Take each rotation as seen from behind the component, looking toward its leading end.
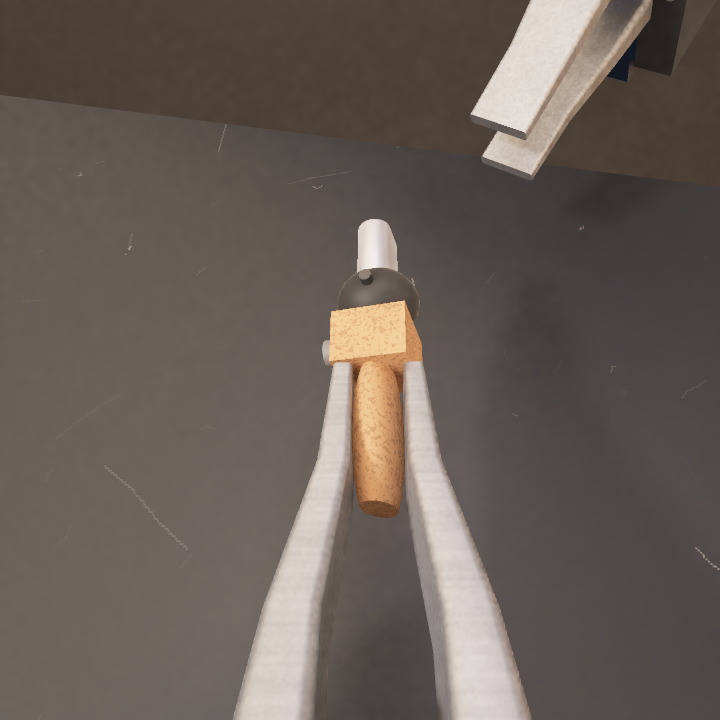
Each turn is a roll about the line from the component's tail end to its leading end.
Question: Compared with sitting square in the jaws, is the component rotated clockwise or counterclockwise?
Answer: counterclockwise

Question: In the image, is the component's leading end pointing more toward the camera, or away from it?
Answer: away

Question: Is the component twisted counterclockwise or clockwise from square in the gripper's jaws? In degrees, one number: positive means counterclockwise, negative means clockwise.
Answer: +14
